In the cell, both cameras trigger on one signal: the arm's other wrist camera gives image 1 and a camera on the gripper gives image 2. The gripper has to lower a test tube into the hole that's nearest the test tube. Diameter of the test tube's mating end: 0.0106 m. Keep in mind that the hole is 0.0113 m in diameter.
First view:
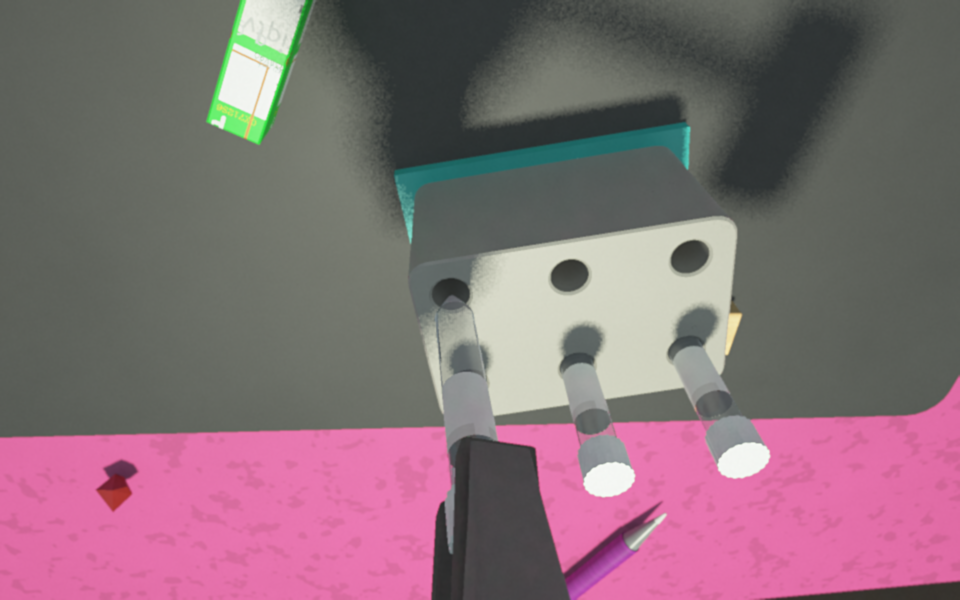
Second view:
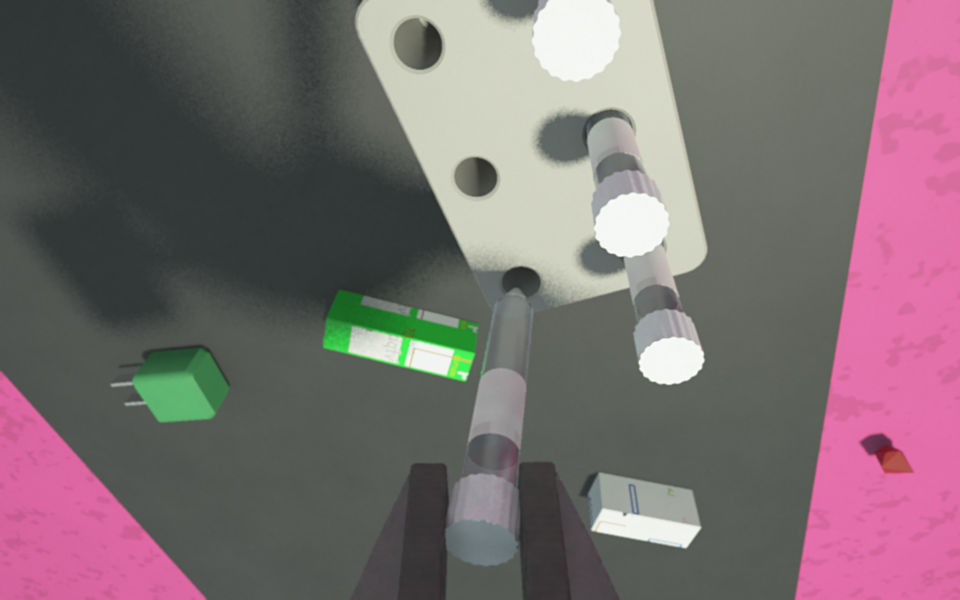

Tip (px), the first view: (452, 299)
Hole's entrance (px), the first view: (451, 295)
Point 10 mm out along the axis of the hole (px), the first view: (451, 315)
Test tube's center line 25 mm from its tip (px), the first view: (459, 351)
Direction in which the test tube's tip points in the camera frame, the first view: [-0.11, -0.53, 0.84]
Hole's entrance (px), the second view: (521, 284)
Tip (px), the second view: (516, 292)
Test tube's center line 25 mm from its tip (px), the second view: (508, 346)
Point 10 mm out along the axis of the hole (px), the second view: (520, 304)
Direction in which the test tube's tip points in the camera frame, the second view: [0.13, -0.55, 0.82]
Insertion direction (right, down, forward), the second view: [0.08, -0.60, 0.80]
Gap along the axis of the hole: 3.9 mm
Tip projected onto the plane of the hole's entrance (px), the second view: (516, 284)
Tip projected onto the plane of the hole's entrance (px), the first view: (451, 292)

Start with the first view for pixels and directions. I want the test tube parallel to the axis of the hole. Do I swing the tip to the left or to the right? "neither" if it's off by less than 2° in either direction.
Right

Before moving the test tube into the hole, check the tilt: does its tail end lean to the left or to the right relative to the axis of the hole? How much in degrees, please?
Right, 3°

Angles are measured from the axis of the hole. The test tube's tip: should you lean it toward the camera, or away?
toward

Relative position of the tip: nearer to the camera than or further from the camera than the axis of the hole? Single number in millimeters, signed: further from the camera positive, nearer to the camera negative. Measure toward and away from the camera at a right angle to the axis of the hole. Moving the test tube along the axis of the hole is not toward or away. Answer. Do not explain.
-1.3

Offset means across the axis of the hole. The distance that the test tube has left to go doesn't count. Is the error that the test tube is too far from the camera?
No
